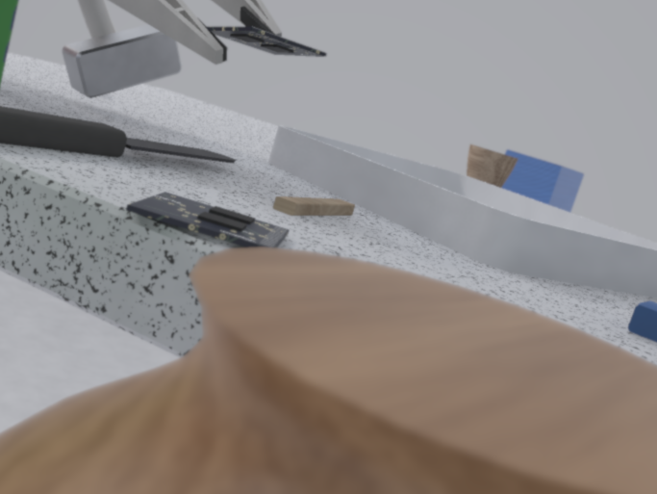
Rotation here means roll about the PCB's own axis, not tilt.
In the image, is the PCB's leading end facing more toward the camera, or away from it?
toward
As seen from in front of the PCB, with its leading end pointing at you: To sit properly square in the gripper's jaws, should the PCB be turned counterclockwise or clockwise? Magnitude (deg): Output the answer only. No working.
counterclockwise, 29.1 deg
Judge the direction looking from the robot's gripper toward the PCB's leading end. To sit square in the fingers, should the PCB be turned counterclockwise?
no
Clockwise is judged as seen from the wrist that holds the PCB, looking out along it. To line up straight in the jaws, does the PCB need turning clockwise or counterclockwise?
clockwise
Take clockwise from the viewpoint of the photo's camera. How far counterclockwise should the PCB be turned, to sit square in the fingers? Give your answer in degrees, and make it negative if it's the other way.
+29.1
